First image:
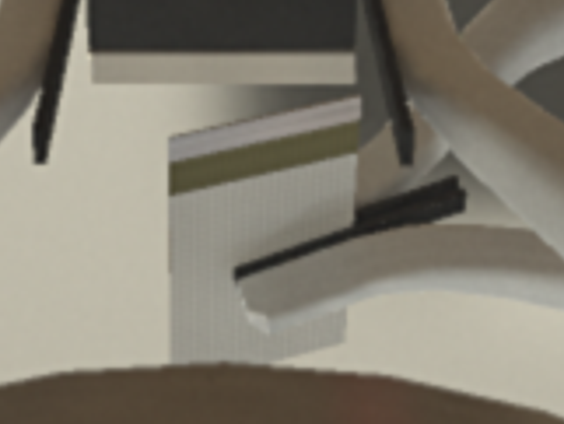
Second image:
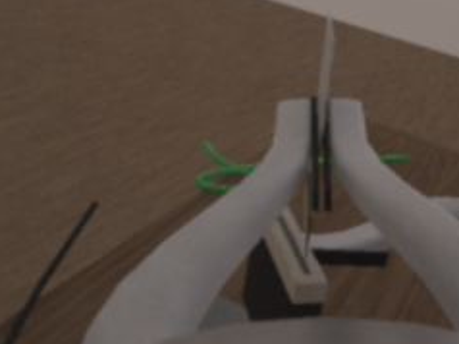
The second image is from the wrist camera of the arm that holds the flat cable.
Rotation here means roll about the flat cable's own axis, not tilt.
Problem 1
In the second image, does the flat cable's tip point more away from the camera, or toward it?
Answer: away
